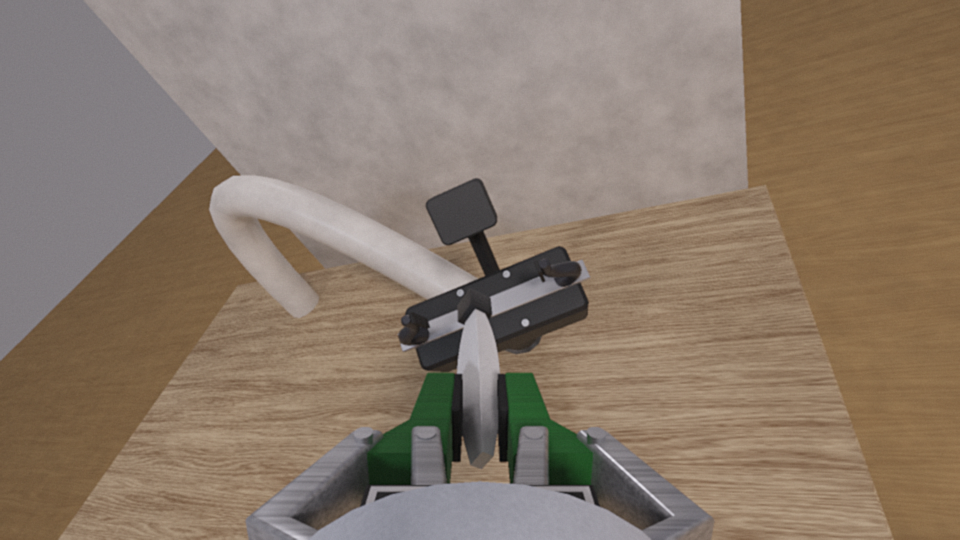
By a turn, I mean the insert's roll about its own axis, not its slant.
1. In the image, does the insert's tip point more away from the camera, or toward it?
away

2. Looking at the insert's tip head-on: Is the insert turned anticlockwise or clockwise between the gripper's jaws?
anticlockwise

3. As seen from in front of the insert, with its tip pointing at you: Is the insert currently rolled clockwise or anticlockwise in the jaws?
anticlockwise

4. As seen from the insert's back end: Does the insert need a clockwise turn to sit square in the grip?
no

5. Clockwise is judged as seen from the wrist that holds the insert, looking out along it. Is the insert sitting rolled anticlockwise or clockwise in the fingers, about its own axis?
clockwise
